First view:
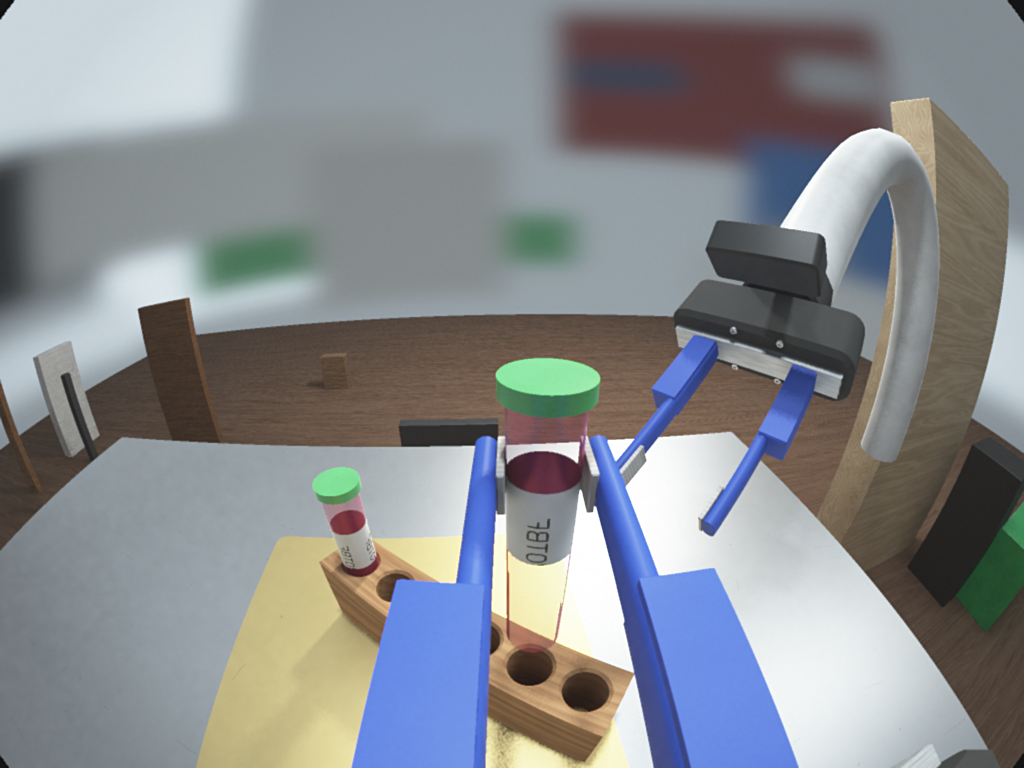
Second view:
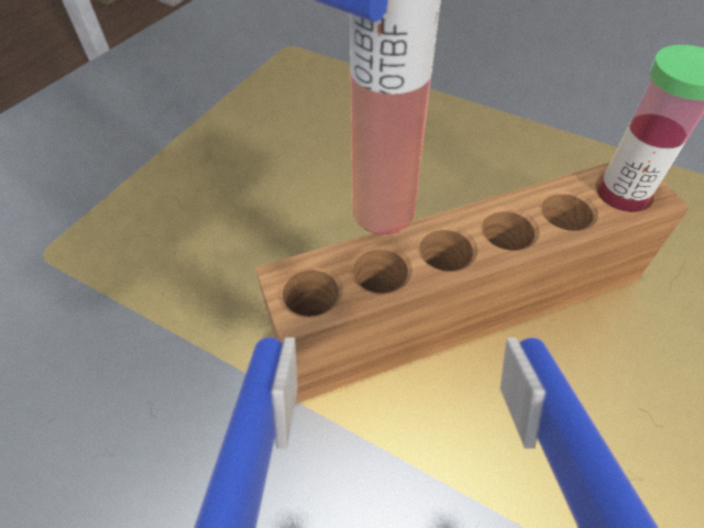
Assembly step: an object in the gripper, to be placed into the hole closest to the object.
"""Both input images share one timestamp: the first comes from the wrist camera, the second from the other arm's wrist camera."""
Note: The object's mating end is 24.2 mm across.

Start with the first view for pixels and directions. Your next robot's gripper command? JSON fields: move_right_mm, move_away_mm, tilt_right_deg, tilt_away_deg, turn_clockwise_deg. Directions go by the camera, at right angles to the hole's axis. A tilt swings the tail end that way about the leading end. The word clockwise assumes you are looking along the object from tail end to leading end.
{"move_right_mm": -0.1, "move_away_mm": 0.0, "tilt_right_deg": 0, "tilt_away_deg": 0, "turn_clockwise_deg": 0}
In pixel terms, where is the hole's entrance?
(529, 665)
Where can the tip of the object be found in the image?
(532, 631)
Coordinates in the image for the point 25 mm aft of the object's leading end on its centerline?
(535, 601)
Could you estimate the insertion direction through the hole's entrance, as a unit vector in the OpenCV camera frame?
[0.00, 0.92, 0.39]
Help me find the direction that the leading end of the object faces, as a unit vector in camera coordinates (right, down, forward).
[0.00, 0.92, 0.38]
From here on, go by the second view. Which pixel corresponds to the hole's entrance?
(380, 268)
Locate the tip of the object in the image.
(383, 212)
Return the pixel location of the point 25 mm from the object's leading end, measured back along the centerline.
(385, 164)
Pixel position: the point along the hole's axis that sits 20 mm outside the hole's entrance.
(382, 239)
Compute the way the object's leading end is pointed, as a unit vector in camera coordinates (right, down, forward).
[0.00, 0.60, 0.80]
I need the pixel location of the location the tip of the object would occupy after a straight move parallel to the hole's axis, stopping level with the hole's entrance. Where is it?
(380, 268)
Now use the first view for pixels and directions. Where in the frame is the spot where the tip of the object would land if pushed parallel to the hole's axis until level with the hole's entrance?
(529, 665)
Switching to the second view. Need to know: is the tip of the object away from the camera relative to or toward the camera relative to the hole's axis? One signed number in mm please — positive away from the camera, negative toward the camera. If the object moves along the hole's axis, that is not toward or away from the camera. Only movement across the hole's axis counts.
-0.1
